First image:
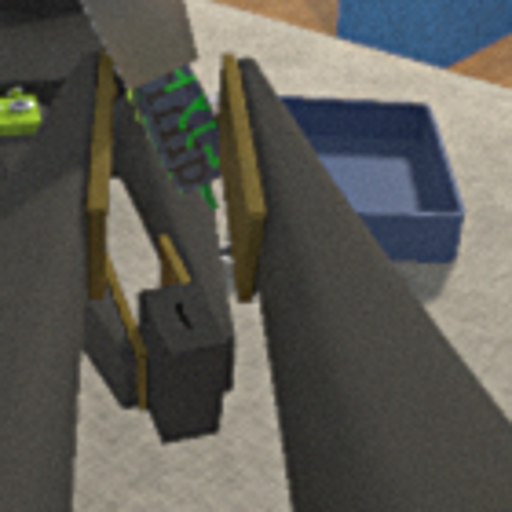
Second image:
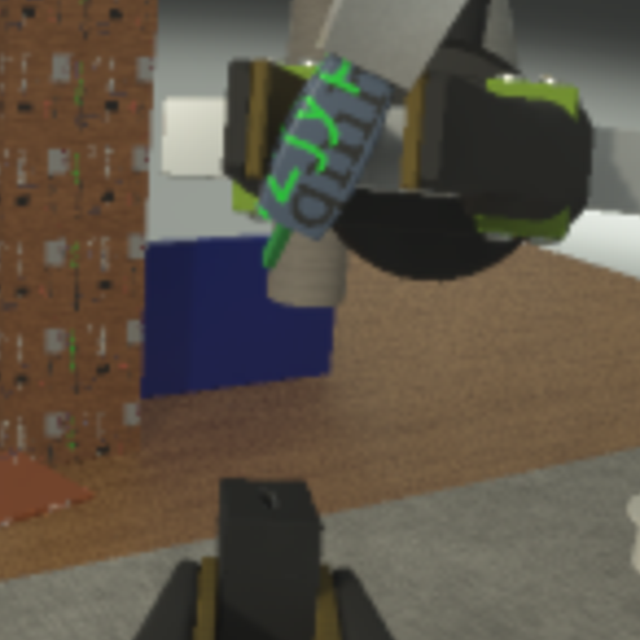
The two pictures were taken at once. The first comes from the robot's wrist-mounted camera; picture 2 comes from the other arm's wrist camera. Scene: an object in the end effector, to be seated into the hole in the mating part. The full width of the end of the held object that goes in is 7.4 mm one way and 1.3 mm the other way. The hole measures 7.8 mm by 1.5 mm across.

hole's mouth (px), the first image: [183, 315]
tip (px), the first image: [209, 199]
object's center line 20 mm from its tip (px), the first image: [166, 91]
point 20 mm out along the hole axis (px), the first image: [189, 225]
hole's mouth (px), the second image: [268, 498]
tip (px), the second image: [268, 262]
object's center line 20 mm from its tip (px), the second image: [342, 107]
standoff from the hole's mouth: 27.5 mm
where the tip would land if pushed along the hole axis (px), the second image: [254, 489]
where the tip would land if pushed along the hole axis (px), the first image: [197, 328]
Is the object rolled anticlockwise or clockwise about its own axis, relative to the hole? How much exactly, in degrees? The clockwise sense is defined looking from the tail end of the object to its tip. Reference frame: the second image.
Unclear from this view: probably between 16° clockwise and 13° anticlockwise. A closer look or another angle would help.
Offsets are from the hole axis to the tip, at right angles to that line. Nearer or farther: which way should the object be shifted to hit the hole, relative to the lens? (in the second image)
Nearer
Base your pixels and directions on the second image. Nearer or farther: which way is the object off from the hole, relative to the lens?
Farther
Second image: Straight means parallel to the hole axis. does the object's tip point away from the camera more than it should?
yes
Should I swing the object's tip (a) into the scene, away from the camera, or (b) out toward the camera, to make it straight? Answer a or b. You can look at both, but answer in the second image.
b
